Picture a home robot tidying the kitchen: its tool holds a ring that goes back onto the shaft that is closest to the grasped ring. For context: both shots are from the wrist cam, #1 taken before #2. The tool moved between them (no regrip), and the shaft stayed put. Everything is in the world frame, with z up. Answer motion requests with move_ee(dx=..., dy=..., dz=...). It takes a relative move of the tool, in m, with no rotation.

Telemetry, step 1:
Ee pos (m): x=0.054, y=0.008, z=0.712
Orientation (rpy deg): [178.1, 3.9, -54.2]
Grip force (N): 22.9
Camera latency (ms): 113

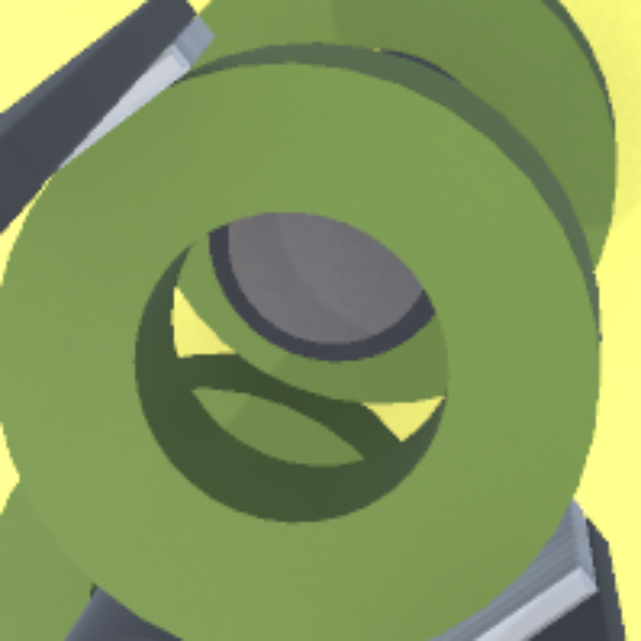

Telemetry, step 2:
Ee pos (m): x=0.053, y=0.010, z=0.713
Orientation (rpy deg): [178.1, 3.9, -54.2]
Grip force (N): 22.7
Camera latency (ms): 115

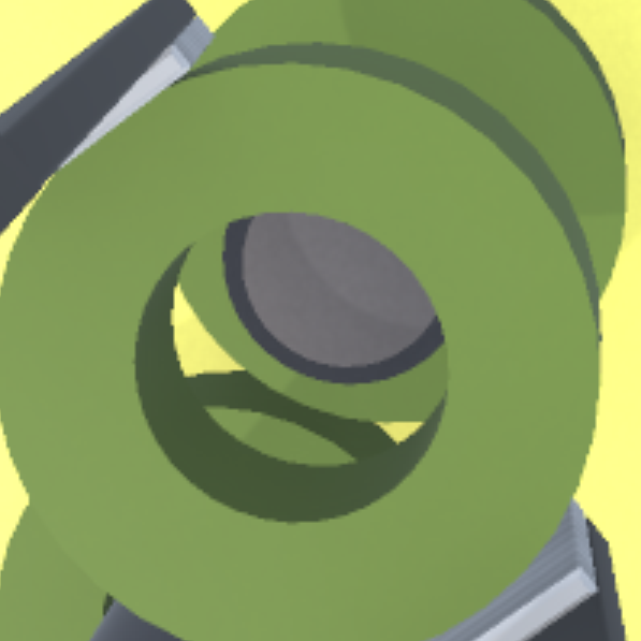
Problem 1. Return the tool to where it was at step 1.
move_ee(dx=0.001, dy=-0.002, dz=-0.001)
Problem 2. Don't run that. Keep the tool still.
move_ee(dx=0.000, dy=0.000, dz=0.000)
